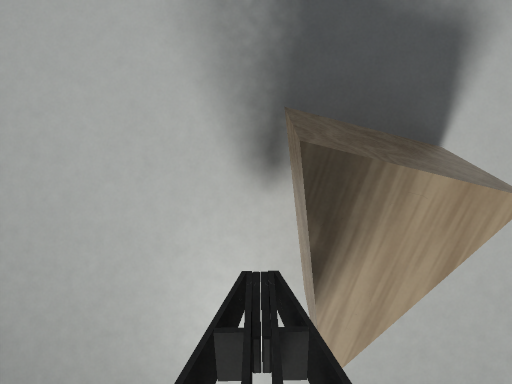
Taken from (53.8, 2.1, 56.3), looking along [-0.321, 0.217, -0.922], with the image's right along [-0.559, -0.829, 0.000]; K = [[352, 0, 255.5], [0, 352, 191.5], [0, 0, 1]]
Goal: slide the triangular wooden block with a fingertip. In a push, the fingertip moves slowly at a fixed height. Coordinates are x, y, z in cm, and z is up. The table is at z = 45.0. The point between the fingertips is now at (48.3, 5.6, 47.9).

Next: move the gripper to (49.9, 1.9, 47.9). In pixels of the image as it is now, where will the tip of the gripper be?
(346, 178)

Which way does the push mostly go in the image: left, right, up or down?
up

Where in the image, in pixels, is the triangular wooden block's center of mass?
(358, 216)

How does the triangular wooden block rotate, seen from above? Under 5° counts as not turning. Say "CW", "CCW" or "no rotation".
CW
